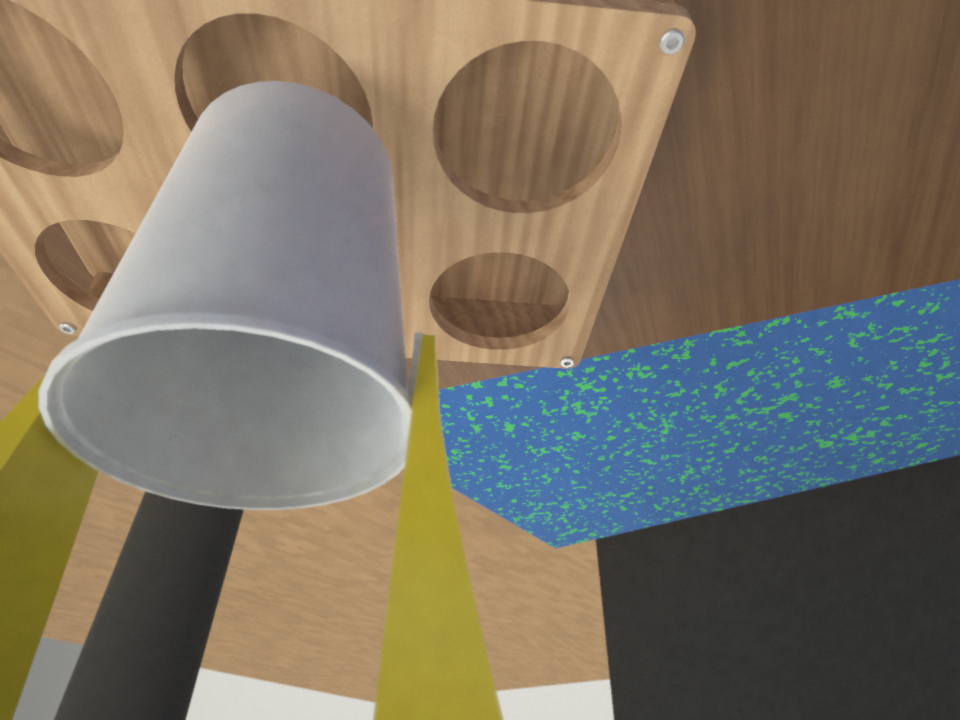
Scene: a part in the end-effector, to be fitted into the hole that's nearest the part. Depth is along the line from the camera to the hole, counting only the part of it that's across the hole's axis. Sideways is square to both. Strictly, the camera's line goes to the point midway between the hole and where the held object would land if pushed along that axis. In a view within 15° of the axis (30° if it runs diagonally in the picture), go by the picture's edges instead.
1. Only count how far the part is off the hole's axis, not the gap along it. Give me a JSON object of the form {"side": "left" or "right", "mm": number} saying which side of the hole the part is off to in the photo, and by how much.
{"side": "right", "mm": 9.5}
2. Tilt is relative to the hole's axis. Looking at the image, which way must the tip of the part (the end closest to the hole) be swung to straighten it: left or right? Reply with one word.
right
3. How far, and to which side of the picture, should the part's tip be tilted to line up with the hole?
4.6° to the right
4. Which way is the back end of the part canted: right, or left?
It's canted right.
